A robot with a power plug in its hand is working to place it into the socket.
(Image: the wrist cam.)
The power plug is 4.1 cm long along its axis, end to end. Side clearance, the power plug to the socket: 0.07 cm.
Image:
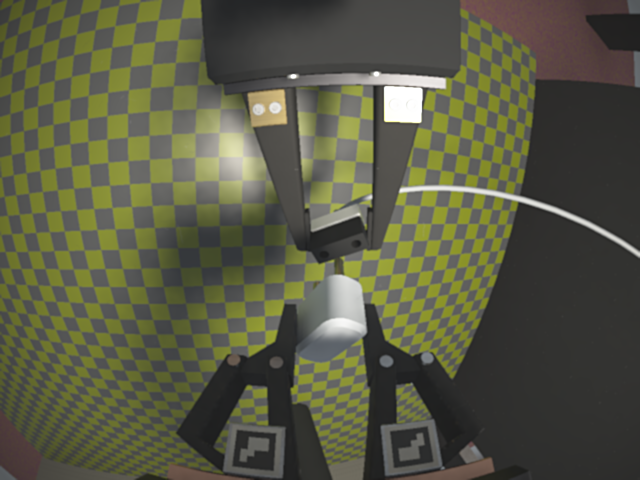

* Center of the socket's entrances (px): (340, 249)
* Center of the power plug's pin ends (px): (327, 272)
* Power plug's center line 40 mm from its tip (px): (328, 344)
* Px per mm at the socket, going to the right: 1.8
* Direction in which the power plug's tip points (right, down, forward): [0.00, -0.63, 0.77]
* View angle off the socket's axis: 41 degrees
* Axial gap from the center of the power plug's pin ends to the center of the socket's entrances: 21.1 mm
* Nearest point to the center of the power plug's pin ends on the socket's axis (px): (342, 277)
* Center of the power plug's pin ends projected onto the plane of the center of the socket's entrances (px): (326, 244)
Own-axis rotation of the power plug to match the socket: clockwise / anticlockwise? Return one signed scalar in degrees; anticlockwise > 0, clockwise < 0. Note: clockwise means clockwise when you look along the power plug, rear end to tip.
-34
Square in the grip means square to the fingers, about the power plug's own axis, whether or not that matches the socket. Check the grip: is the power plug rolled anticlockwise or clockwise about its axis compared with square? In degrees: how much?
Clockwise, 32 degrees
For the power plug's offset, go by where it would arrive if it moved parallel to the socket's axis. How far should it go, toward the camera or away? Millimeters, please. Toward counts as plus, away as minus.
-4.0 mm
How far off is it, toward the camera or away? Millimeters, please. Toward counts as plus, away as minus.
+4.0 mm
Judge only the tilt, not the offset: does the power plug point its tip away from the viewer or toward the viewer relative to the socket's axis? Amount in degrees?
0 degrees
